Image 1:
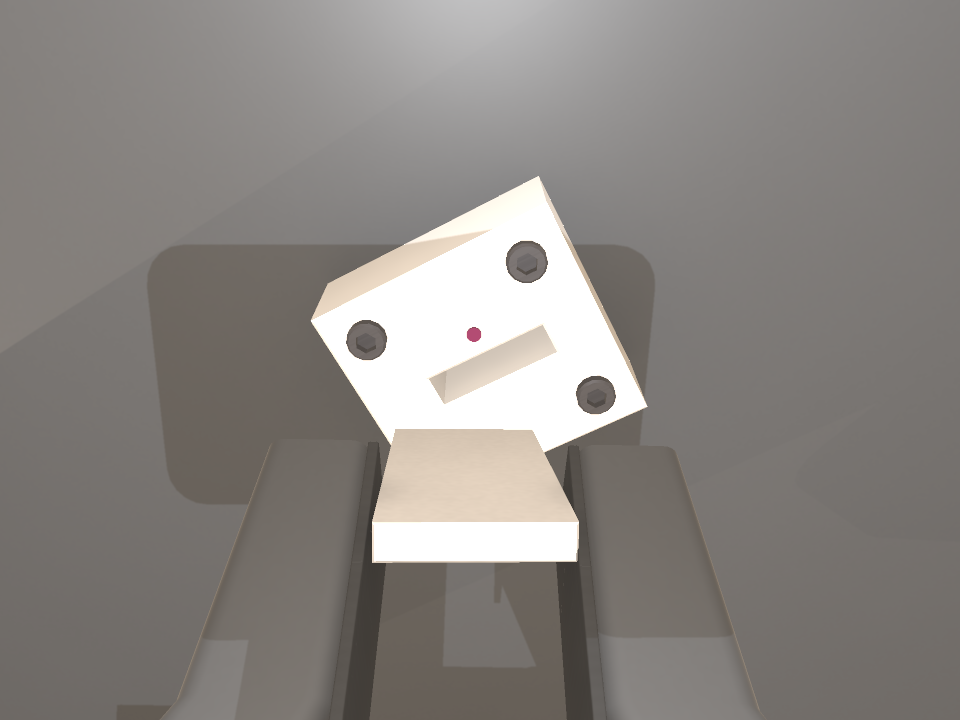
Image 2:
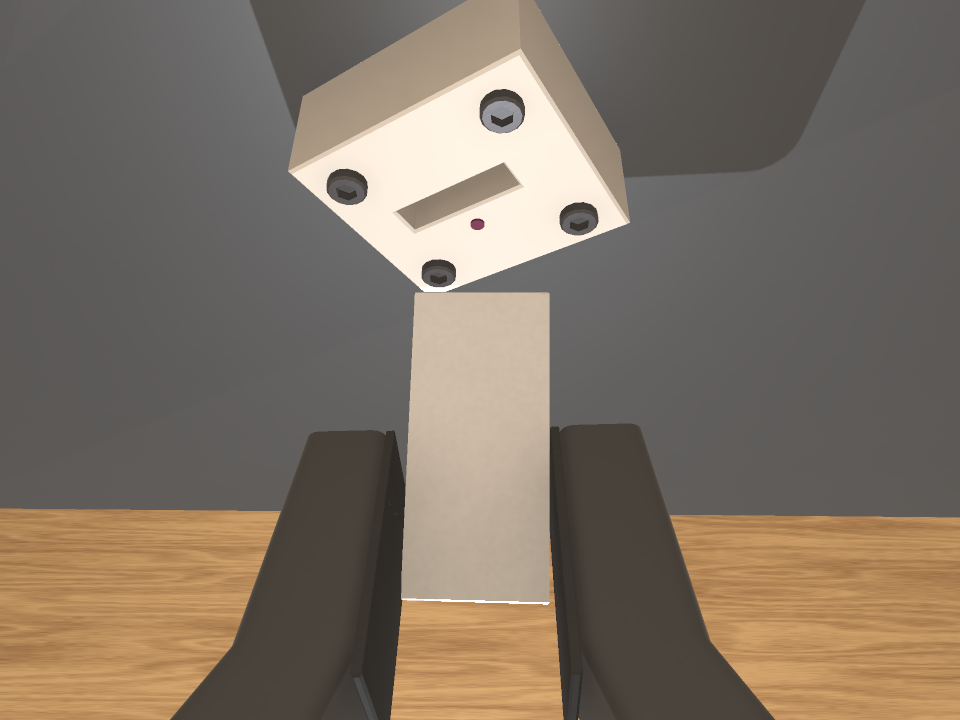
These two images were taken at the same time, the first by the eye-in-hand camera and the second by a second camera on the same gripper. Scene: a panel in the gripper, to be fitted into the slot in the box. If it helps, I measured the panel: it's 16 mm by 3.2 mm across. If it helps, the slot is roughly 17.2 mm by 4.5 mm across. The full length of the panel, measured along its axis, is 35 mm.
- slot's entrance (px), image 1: (492, 366)
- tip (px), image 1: (463, 442)
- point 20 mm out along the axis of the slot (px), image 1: (495, 441)
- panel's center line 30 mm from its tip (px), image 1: (473, 522)
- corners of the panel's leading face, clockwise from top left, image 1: (395, 428), (532, 428), (531, 455), (395, 455)
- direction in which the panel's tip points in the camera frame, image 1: [-0.04, -0.13, 0.99]
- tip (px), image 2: (482, 295)
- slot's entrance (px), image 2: (456, 200)
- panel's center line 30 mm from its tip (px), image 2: (476, 553)
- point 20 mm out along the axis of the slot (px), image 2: (453, 322)
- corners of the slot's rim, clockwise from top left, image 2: (395, 213), (503, 164), (520, 186), (414, 231)
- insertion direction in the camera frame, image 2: [0.00, -0.86, 0.52]
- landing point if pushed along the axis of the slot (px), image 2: (482, 190)
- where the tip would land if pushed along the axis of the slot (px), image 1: (465, 377)

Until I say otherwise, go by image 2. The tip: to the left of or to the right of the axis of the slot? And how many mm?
right, 3.5 mm

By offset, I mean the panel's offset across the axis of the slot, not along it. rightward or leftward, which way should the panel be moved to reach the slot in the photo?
leftward

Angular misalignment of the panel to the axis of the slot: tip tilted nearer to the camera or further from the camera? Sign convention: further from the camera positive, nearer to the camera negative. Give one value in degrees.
-17

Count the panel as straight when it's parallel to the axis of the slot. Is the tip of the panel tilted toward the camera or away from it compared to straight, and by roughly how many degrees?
Toward the camera, 17°

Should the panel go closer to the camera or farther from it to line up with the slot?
Farther

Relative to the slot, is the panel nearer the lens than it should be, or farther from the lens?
Nearer

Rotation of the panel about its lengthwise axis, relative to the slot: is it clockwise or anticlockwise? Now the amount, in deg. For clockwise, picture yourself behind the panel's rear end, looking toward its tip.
clockwise, 28 degrees

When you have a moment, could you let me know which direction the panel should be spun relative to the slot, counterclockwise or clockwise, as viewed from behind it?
Counterclockwise

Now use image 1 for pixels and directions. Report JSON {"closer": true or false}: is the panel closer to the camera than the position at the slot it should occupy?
{"closer": false}

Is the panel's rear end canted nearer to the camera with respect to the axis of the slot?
yes
